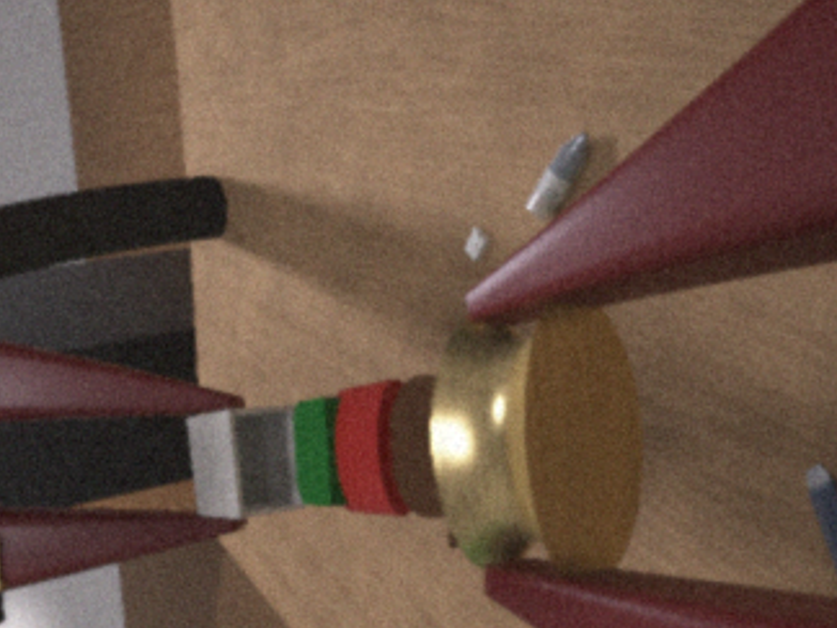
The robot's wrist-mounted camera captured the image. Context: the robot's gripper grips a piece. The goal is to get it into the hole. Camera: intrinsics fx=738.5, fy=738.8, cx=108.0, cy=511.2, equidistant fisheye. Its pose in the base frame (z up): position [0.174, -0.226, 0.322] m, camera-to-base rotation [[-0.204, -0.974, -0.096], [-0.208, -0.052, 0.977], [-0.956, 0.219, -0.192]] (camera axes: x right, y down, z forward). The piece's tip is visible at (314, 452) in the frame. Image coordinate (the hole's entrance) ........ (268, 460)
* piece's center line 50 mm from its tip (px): (464, 444)
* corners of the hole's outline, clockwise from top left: (233, 415), (291, 410), (300, 503), (244, 512)
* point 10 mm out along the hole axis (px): (290, 458)
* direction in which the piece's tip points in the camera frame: [-0.24, -0.04, 0.97]
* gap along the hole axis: 18.3 mm
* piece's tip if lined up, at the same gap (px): (309, 457)
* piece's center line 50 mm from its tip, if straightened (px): (479, 441)
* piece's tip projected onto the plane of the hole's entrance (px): (272, 455)
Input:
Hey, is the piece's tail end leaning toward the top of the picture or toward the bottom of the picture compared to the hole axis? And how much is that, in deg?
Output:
0°
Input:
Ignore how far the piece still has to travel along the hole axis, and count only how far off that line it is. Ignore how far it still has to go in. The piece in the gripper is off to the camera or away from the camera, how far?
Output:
Away from the camera, 1.2 mm.
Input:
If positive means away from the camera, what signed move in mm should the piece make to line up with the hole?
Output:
-1.2 mm
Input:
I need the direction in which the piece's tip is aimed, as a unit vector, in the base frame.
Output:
[0.00, 1.00, 0.03]
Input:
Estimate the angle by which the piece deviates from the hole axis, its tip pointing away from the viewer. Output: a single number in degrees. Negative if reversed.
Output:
4
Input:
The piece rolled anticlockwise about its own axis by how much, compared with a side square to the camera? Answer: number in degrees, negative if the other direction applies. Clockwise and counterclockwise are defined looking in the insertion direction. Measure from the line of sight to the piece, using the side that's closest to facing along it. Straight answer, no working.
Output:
0
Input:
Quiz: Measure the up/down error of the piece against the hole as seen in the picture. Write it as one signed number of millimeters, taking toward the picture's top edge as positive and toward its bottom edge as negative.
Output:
+1.0 mm
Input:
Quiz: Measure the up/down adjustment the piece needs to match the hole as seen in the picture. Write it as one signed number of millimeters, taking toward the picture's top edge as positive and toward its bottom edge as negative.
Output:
-1.0 mm
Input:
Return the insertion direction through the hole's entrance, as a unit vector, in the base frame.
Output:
[0.00, 1.00, 0.10]
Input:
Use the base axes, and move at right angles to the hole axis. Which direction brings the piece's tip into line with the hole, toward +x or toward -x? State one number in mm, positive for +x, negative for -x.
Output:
-0.8
